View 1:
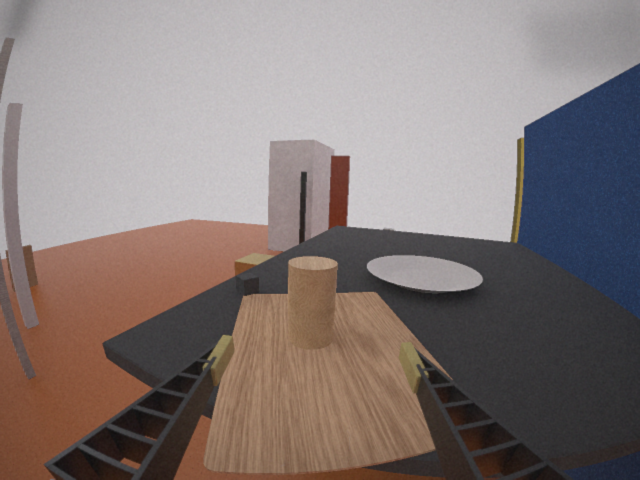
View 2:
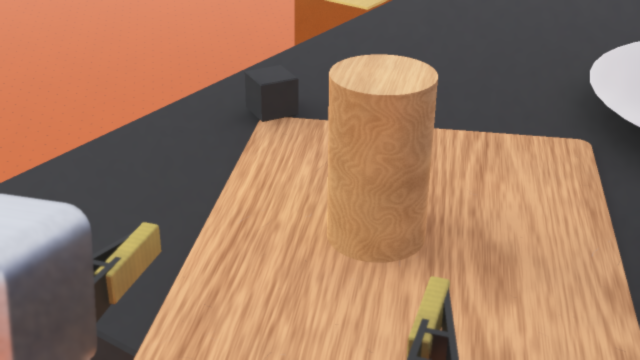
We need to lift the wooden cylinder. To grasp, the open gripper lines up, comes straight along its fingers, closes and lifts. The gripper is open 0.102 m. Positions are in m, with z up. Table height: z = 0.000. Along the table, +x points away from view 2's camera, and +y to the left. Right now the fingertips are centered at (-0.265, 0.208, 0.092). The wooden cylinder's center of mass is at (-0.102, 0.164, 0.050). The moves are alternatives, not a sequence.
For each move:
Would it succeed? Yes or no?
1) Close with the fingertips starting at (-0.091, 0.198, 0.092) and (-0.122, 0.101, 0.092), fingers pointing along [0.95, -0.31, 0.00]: Yes
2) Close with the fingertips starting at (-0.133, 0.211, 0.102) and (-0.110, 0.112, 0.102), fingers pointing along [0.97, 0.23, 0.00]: No
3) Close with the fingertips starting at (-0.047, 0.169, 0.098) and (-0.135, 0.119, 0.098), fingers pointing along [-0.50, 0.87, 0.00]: No
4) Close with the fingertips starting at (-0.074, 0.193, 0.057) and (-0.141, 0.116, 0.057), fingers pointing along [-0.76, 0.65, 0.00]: Yes
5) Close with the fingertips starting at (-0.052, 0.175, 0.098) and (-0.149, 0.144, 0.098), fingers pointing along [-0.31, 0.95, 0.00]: Yes
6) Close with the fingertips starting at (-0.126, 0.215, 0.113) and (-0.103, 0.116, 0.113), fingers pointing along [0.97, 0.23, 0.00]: No
